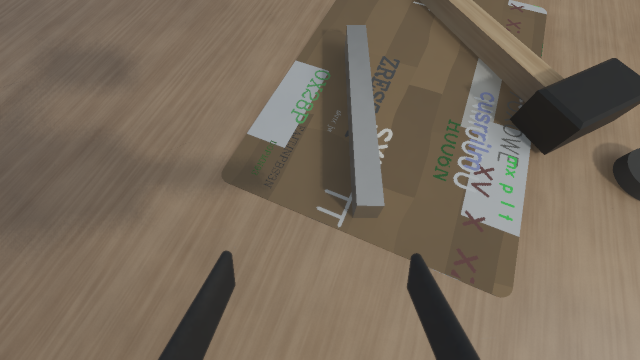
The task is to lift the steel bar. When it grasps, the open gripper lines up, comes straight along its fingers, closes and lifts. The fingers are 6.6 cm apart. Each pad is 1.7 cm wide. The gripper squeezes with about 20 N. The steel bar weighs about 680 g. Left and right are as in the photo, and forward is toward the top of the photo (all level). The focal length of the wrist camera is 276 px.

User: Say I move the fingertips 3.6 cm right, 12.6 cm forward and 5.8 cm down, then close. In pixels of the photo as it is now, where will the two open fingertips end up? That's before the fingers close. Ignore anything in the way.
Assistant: [324, 109] and [410, 110]

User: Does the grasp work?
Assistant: No
